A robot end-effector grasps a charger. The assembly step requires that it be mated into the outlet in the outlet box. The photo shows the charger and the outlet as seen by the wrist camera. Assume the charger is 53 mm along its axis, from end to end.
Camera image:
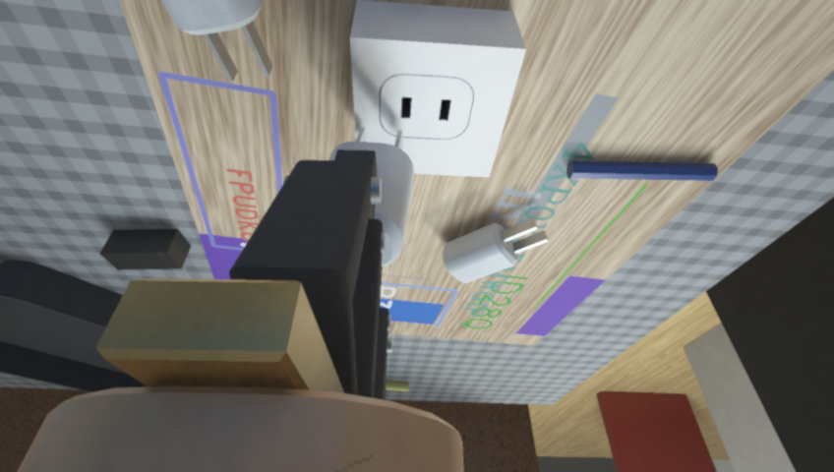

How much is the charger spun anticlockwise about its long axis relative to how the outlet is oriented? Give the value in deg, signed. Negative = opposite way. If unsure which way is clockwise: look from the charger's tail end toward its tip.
+3
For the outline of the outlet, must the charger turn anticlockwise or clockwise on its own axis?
clockwise
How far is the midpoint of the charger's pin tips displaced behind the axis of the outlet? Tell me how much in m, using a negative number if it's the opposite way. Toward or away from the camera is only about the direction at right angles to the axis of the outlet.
+0.010
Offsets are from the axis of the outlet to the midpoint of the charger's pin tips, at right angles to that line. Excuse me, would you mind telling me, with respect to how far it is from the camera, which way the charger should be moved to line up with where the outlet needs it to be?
Nearer the camera
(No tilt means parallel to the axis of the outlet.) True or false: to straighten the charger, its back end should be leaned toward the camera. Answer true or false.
false
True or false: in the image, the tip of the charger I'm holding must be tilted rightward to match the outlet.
False
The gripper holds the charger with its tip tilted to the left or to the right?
The tip is tilted to the right.
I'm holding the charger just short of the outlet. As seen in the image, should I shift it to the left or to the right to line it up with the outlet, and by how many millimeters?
To the right, 14 mm
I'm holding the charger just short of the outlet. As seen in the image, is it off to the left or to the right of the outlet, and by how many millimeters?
To the left, 14 mm
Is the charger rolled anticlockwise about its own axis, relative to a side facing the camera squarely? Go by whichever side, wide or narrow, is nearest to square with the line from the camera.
yes
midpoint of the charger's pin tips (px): x=382, y=136
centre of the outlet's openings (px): x=425, y=109
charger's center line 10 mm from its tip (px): x=377, y=152
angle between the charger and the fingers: 10°
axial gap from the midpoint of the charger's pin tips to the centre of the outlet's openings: 0.002 m
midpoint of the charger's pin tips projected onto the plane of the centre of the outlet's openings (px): x=382, y=132
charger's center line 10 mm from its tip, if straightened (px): x=380, y=156
